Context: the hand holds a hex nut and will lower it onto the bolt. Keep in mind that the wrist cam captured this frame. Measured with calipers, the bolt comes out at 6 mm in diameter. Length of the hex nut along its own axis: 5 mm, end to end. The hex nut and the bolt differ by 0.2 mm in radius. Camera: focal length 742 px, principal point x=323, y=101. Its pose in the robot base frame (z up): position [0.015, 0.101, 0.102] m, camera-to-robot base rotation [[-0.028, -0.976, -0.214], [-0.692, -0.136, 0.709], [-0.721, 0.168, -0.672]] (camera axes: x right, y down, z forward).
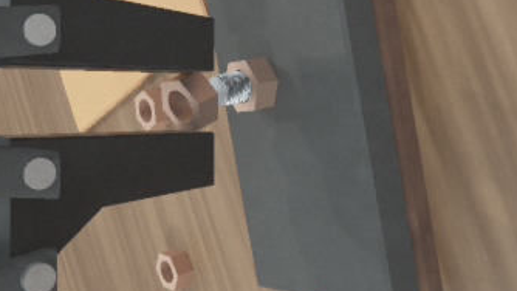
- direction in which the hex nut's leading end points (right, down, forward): [0.62, -0.40, 0.68]

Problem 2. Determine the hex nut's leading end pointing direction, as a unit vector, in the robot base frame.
[0.22, 0.11, -0.97]
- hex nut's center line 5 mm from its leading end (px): x=180, y=106
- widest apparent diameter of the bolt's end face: 31 px
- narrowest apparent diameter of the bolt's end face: 17 px
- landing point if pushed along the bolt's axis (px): x=215, y=92

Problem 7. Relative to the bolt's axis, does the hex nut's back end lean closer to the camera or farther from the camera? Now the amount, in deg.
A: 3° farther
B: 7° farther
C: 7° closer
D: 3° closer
D

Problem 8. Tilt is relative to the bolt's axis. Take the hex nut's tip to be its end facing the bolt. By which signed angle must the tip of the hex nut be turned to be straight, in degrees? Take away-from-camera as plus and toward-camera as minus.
-3°
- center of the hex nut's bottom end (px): x=200, y=95

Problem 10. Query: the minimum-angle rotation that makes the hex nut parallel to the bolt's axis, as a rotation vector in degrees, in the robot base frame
[-6, 13, 0]
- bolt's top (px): x=216, y=91
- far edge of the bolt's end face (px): x=208, y=92

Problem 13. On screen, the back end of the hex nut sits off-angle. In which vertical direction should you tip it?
Up

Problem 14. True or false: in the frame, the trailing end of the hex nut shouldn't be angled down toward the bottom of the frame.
True
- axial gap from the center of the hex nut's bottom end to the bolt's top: 3 mm
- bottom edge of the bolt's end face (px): x=220, y=106
